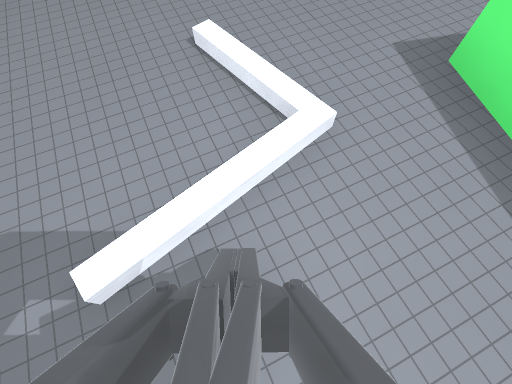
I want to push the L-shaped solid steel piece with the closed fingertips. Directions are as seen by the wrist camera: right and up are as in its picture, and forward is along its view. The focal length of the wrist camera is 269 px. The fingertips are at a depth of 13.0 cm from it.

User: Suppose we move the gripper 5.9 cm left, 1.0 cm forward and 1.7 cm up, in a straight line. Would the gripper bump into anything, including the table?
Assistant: Yes

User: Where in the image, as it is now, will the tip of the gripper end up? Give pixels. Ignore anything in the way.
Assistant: (126, 228)
